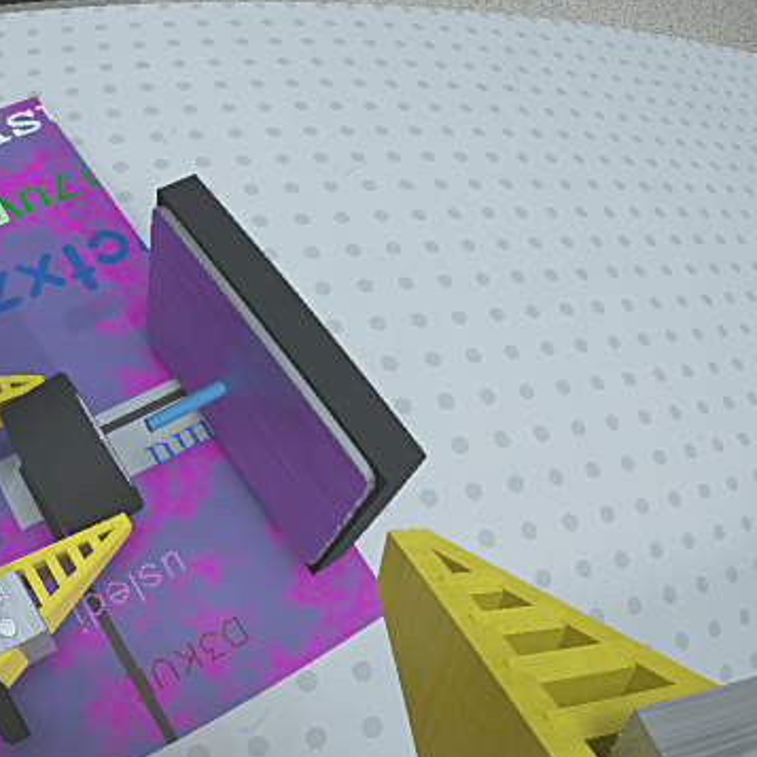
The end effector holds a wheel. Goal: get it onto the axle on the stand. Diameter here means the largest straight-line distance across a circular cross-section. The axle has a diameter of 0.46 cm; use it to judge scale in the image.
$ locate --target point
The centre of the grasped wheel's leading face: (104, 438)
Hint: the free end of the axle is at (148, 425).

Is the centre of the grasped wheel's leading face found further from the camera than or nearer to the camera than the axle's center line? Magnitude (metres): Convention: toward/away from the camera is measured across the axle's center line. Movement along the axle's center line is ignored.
Hard to tell from this view: somewhere between 0.0110 m nearer and 0.0010 m nearer. A closer look or another angle would help.

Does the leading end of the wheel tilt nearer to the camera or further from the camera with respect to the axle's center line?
Nearer

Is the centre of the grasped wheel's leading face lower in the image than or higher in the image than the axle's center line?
Higher

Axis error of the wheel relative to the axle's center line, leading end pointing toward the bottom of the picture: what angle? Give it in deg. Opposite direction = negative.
-4

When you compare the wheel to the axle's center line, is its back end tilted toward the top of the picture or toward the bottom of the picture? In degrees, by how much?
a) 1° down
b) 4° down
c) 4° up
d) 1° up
b
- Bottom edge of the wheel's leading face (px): (145, 506)
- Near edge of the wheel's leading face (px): (101, 441)
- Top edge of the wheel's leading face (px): (63, 370)
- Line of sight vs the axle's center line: 76°
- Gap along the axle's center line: 0.0142 m
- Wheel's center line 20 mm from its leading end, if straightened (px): (40, 471)
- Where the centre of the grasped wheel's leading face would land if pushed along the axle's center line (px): (148, 416)
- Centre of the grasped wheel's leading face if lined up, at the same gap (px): (105, 447)
